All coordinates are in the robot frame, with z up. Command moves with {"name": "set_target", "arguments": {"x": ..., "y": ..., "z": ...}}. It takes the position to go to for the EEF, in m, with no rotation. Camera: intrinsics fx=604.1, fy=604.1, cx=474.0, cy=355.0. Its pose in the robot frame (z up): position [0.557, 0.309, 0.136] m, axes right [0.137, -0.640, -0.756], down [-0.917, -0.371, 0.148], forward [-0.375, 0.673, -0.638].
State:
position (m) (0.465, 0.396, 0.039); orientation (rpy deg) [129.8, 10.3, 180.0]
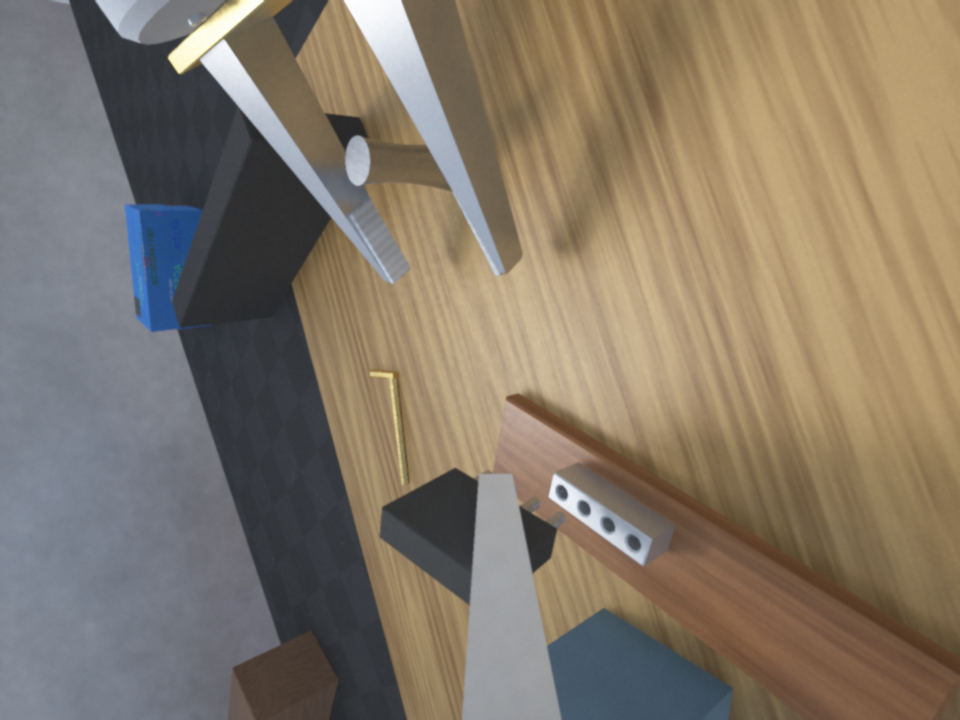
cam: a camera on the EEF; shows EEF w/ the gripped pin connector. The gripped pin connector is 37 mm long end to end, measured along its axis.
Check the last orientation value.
[129.8, 10.3, 180.0]

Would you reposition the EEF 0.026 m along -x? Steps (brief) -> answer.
Now at (0.465, 0.396, 0.039)
Move by (-0.026, 0.000, 0.000)
x: 0.465 - 0.026 = 0.439
y: 0.396 + 0.000 = 0.396
z: 0.039 + 0.000 = 0.039
So: {"name": "set_target", "arguments": {"x": 0.439, "y": 0.396, "z": 0.039}}

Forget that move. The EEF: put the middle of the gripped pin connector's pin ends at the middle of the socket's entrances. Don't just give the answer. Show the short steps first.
Now at (0.465, 0.396, 0.039)
Move by (0.000, -0.017, -0.010)
x: 0.465 + 0.000 = 0.465
y: 0.396 - 0.017 = 0.379
z: 0.039 - 0.010 = 0.029
So: {"name": "set_target", "arguments": {"x": 0.465, "y": 0.379, "z": 0.029}}
